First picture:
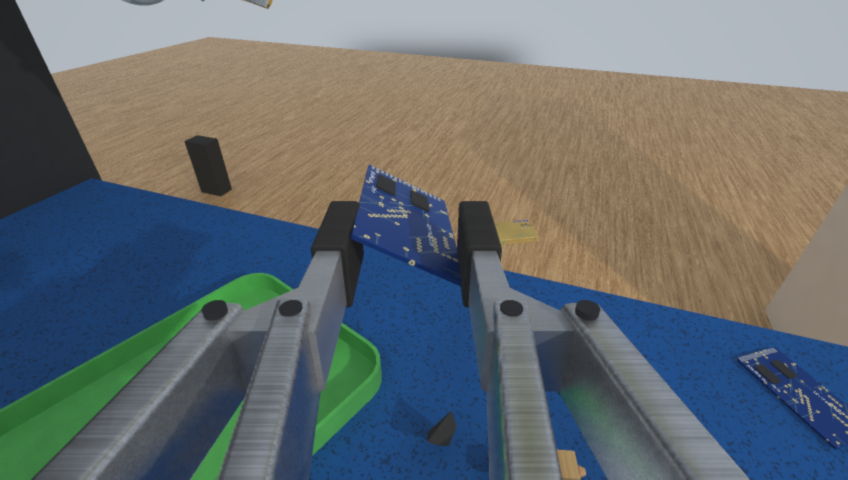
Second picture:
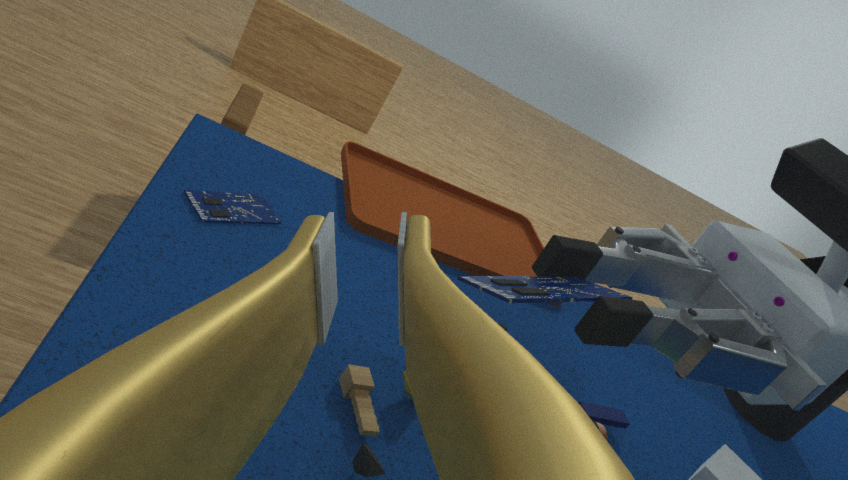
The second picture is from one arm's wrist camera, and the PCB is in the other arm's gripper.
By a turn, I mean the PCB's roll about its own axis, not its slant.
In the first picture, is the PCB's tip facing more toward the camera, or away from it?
Away
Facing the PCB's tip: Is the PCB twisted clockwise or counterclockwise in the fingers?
Counterclockwise
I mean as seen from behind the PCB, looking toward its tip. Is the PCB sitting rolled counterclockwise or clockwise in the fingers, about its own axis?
Clockwise
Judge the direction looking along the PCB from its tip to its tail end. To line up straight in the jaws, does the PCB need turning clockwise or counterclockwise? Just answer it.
Clockwise
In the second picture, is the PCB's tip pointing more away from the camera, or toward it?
Toward
